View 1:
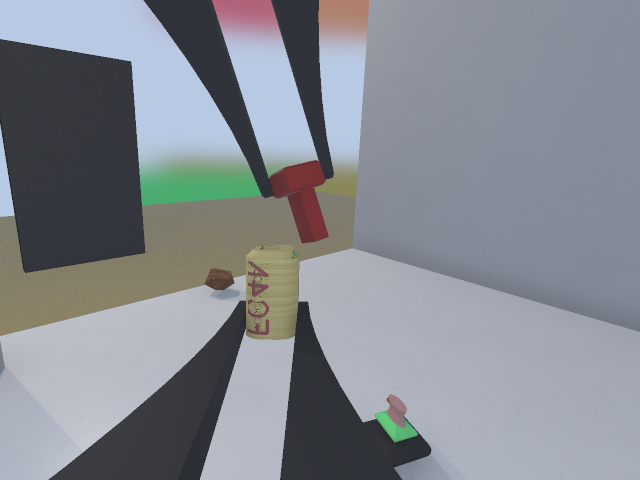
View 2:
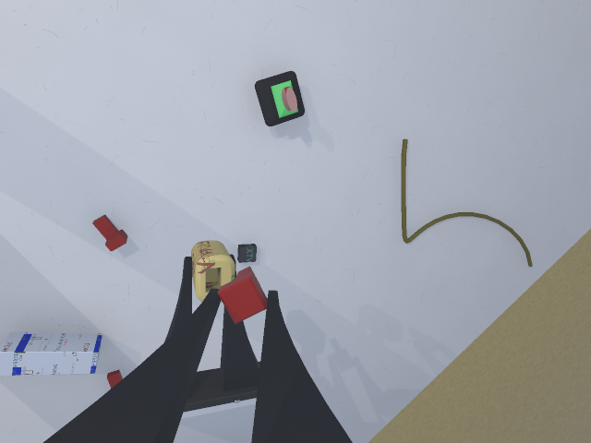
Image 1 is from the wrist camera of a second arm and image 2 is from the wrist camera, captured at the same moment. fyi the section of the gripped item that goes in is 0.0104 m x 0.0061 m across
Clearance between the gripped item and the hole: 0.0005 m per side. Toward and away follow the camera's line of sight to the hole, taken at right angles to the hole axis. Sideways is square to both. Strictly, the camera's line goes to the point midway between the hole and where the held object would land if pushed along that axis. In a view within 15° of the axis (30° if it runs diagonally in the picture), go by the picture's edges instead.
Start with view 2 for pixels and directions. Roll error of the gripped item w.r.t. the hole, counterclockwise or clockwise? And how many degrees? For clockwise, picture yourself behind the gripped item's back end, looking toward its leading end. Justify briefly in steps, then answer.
Across its leading end, its midline runs from (243, 281) to (255, 275)
Matched to the hole, that would run from (242, 278) to (256, 278)
So it's rolled about 29° counterclockwise
So: counterclockwise, 29 deg
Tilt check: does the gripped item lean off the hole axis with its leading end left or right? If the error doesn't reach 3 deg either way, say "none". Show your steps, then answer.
Leading end at (249, 278)
20 mm back along its center line: (244, 294)
If it were straight, that would be at (260, 295)
The difference has a component of 13.7 px left
At about 2.49 px/mm, that's 13.7 / 2.49 = 5.5 mm
Its back end leans asin(5.5 / 20) = 16° that way, so its leading end points right
So: right
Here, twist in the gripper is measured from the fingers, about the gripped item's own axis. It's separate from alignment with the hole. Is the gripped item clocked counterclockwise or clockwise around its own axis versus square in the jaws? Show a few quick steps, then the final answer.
Across its leading end, its midline runs from (243, 281) to (255, 275)
Square in the fingers, that would run from (242, 278) to (256, 278)
So it's rolled about 29° counterclockwise
So: counterclockwise
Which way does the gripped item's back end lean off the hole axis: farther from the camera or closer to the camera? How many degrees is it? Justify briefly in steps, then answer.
Leading end at (249, 278)
20 mm back along its center line: (244, 294)
If it were straight, that would be at (260, 295)
The difference has a component of 6.7 px closer to the camera
At about 2.21 px/mm, that's 6.7 / 2.21 = 3.0 mm
Its back end leans asin(3.0 / 20) = 9° that way, so its leading end points farther from the camera
So: closer, 9 deg
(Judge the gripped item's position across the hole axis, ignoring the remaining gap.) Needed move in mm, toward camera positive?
6.3 mm
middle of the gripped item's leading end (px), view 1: (315, 240)
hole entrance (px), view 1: (270, 247)
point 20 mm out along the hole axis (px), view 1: (271, 192)
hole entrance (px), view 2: (213, 280)
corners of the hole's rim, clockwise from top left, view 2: (205, 268), (221, 267), (221, 291), (205, 292)
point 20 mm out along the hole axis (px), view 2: (219, 297)
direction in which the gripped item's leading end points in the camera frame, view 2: [-0.03, -0.16, 0.99]
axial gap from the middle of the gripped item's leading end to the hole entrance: 3.0 mm
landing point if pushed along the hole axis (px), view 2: (248, 276)
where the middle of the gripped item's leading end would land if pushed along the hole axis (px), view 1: (314, 248)
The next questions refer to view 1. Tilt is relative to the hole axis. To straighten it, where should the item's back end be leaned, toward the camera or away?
It should be leaned toward the camera.
